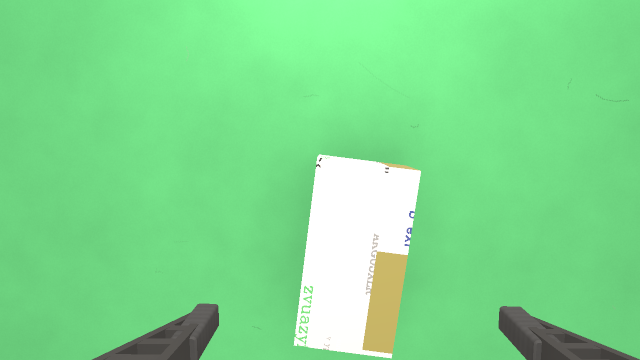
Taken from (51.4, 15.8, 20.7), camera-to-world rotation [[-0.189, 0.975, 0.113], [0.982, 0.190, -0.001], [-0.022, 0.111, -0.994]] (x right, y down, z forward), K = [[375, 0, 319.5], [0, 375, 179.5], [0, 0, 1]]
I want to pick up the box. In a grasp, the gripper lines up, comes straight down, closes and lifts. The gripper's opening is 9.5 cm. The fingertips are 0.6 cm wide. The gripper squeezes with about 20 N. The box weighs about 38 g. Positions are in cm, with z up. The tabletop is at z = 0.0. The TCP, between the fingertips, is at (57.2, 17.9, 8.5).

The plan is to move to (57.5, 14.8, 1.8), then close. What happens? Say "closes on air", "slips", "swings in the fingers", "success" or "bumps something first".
bumps something first

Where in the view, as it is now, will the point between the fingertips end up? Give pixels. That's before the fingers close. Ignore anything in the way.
(287, 250)

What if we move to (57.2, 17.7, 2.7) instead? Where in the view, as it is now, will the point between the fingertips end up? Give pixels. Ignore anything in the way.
(344, 260)

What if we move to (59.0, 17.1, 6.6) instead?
(324, 334)

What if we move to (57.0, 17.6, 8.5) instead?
(349, 311)

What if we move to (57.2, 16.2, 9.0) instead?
(308, 314)

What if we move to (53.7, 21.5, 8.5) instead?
(486, 237)

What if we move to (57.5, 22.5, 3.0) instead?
(439, 287)

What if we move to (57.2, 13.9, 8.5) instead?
(244, 294)
